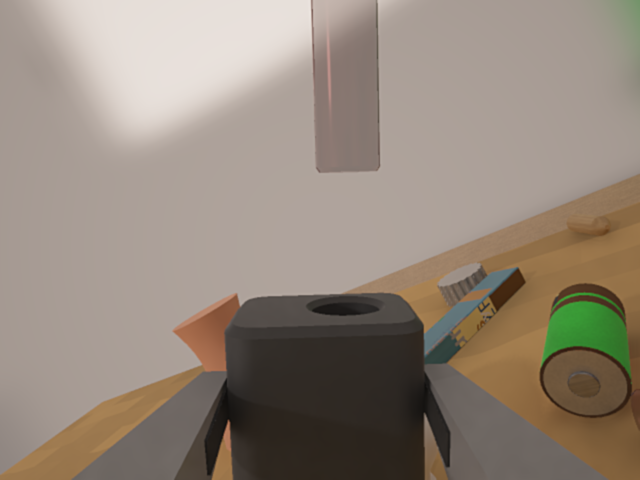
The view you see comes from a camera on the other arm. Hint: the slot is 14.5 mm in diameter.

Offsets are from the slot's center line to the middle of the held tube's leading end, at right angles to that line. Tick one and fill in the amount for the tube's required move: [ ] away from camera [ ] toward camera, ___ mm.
Toward camera, 5.1 mm

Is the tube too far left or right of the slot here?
right

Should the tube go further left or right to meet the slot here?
left
